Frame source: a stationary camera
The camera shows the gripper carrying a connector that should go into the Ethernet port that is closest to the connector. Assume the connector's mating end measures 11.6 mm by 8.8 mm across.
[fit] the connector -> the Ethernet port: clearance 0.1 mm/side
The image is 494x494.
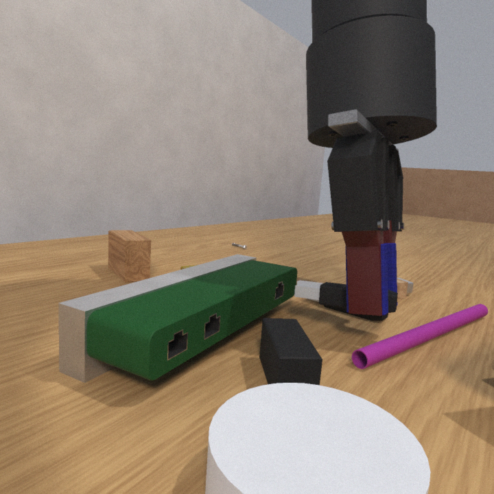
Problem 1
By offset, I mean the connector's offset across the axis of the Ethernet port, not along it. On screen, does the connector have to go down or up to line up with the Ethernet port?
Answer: Down
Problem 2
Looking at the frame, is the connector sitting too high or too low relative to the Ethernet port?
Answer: Too high
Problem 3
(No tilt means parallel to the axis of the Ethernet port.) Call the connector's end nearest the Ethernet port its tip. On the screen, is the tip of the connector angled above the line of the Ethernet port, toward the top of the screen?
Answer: No
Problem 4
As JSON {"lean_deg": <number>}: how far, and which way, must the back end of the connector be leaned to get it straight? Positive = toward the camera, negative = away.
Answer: {"lean_deg": 3}
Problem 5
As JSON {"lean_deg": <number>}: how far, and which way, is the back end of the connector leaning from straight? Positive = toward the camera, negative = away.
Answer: {"lean_deg": -3}
